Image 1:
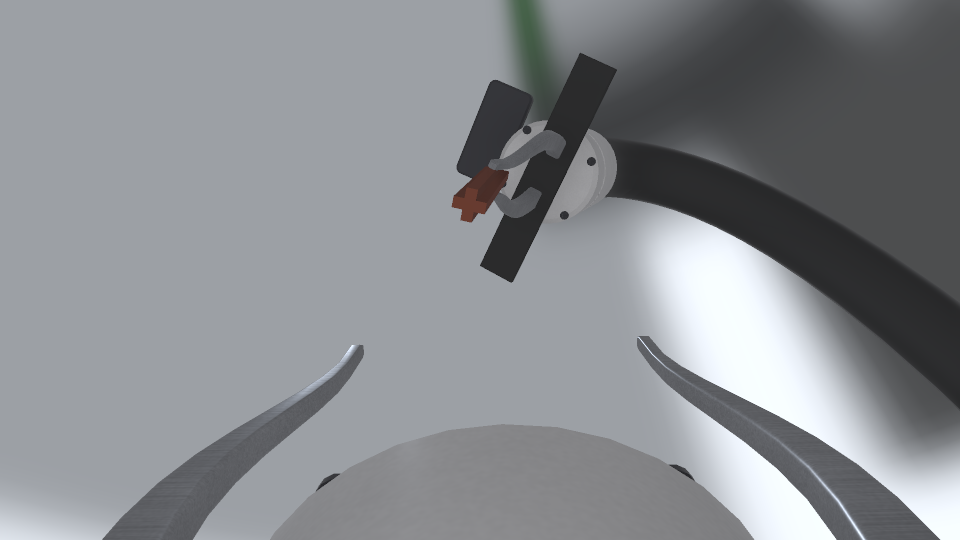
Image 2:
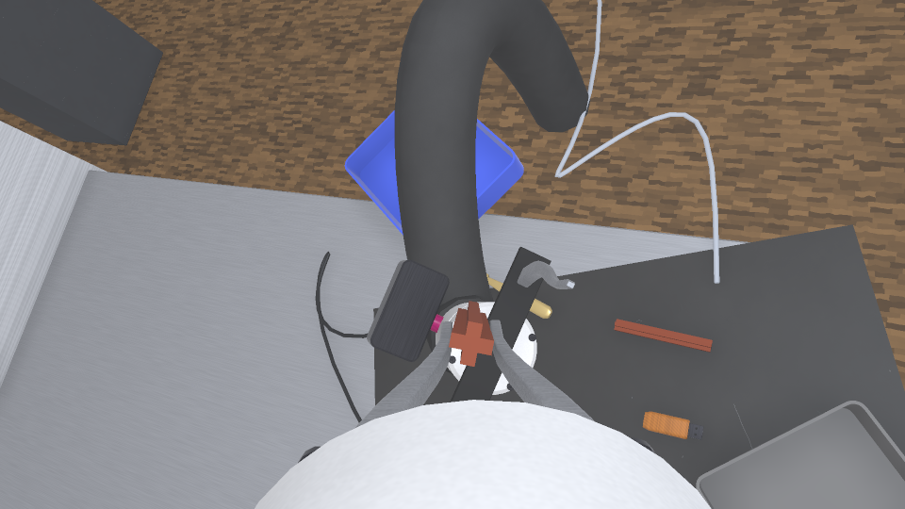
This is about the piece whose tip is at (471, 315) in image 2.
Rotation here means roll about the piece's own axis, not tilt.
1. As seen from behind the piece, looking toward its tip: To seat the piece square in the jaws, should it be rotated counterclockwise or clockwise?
Counterclockwise

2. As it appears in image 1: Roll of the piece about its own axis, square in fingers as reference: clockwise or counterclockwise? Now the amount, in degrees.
Counterclockwise, 13 degrees

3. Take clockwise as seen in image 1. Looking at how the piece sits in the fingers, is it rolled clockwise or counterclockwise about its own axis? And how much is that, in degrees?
Counterclockwise, 13 degrees

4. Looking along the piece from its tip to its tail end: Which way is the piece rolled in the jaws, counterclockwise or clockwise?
Counterclockwise
